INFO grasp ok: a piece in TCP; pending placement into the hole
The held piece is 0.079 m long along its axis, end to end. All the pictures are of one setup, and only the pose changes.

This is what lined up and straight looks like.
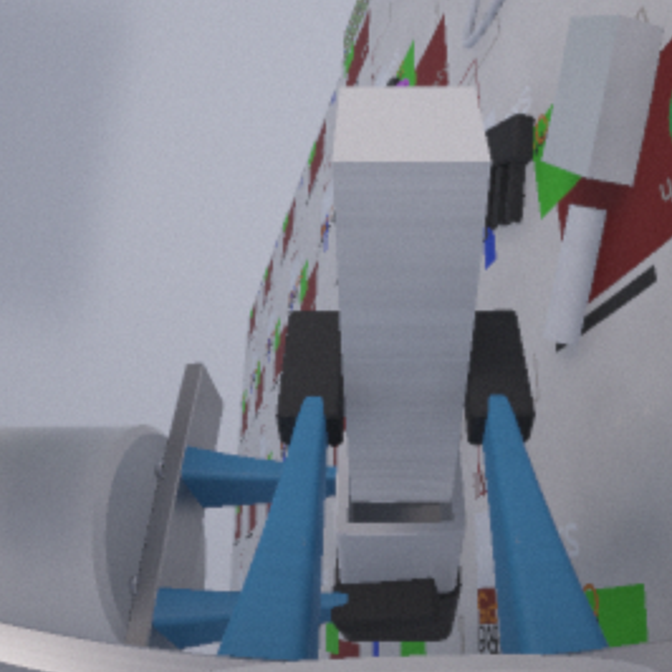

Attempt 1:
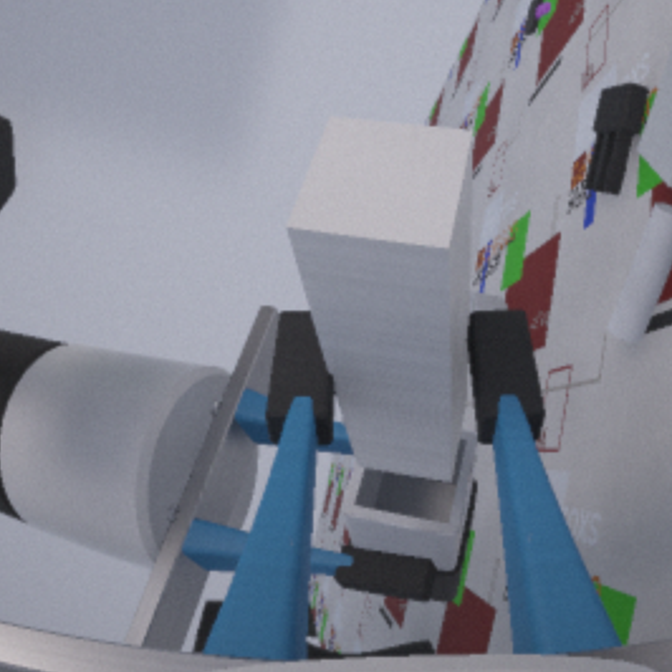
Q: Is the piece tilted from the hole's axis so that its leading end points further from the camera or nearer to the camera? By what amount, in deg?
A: 3° further
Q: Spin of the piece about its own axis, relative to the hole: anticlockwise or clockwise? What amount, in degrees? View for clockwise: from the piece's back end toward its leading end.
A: 1° anticlockwise
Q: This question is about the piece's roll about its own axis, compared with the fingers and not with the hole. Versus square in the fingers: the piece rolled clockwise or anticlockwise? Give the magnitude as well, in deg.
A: 13° clockwise
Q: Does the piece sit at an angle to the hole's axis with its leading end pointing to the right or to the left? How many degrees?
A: 2° right
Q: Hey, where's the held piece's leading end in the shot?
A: (413, 432)
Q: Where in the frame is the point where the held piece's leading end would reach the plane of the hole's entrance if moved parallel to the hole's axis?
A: (415, 461)

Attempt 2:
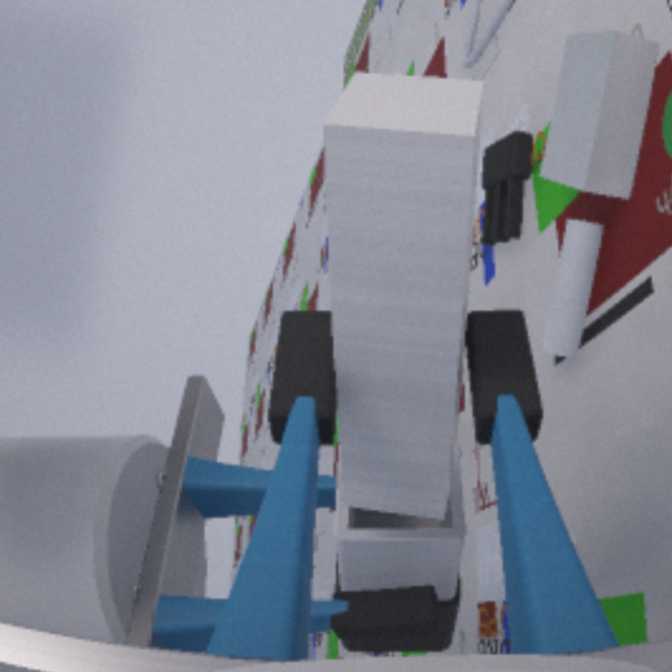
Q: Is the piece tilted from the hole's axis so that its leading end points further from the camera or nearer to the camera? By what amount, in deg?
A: 4° nearer
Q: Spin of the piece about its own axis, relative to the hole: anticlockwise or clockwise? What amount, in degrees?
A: 10° clockwise
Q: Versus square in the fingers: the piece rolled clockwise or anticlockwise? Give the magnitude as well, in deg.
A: 10° clockwise
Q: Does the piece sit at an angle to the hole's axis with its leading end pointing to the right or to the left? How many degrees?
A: 0°
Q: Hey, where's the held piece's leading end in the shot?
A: (401, 474)
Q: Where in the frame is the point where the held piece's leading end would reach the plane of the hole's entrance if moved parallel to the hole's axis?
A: (401, 500)
